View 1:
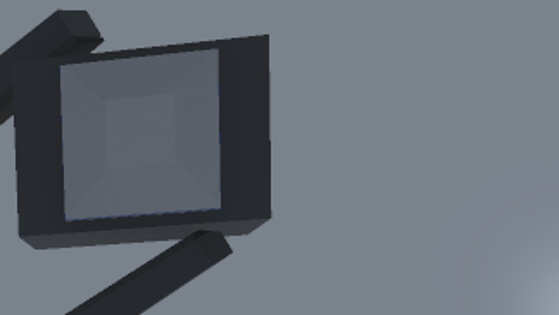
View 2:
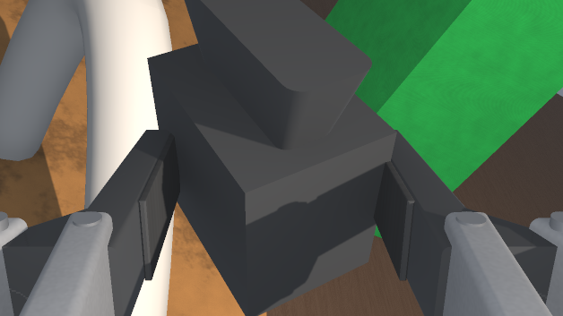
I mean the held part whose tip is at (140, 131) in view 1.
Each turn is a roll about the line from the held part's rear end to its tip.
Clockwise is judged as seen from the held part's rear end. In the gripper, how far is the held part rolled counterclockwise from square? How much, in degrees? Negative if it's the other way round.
29

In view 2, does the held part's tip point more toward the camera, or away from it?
away

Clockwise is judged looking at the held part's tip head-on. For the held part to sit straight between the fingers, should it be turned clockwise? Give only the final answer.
no

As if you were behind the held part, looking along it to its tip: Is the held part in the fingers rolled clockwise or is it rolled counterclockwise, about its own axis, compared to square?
counterclockwise
